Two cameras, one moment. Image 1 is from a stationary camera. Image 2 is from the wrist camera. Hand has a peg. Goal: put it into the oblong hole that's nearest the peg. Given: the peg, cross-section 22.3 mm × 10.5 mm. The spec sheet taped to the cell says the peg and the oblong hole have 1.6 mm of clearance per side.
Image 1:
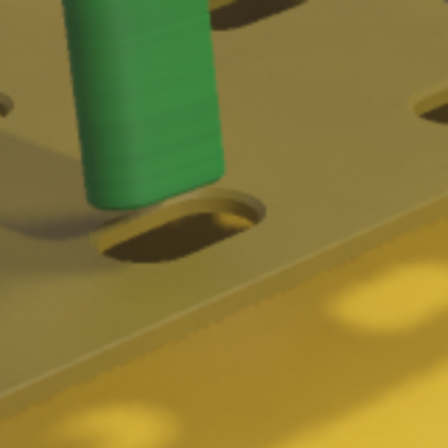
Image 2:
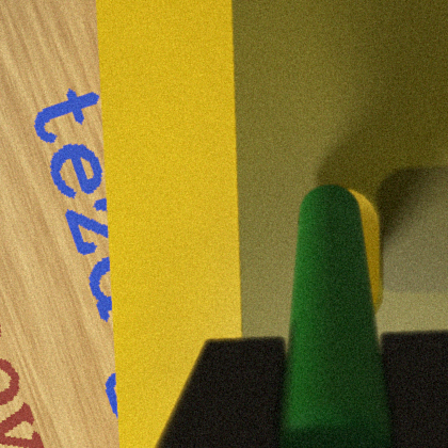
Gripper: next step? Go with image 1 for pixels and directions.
Tilt the peg's tail end 5° right and 11° to the near side, pivoting on its tip. Move the peg 2.8 mm right and 3.1 mm to the far side. Then guide it straight in.
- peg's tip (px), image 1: x=157, y=191
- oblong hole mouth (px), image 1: x=178, y=224
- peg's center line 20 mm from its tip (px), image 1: x=140, y=43
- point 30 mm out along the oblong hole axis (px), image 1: x=175, y=14
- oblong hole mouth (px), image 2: x=340, y=257
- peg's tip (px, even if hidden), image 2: x=331, y=244
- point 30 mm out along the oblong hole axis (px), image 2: x=304, y=316
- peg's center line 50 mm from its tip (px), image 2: x=335, y=392
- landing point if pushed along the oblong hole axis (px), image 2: x=338, y=234
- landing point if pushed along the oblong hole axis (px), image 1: x=158, y=234
